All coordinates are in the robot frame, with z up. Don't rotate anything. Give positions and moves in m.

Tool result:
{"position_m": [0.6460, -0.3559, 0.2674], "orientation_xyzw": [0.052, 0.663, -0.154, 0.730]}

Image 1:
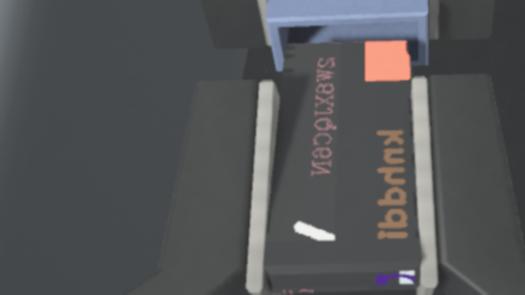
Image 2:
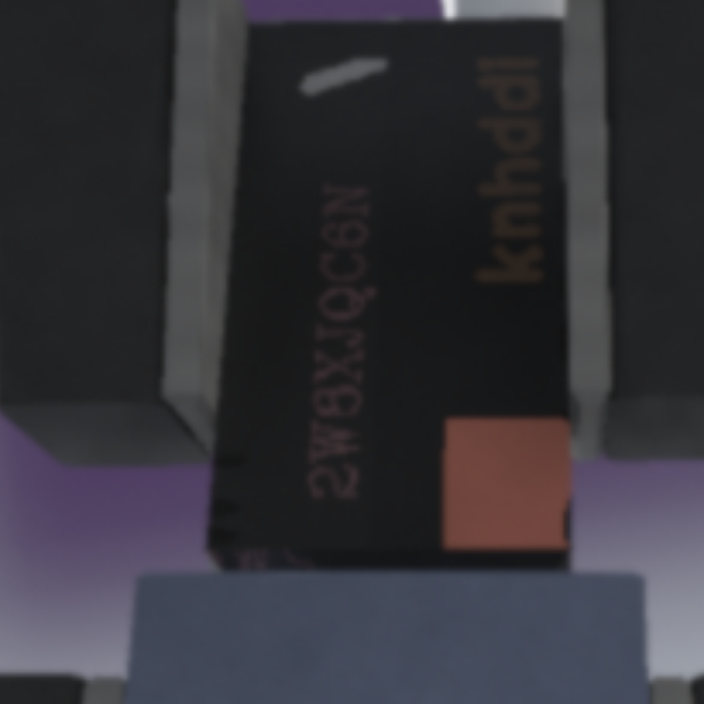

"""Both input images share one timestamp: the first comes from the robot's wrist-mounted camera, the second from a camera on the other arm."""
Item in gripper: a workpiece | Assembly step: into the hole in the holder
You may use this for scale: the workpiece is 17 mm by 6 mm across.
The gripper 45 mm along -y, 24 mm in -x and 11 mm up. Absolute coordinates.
[0.6220, -0.4009, 0.2784]

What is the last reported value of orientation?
[0.052, 0.663, -0.154, 0.730]
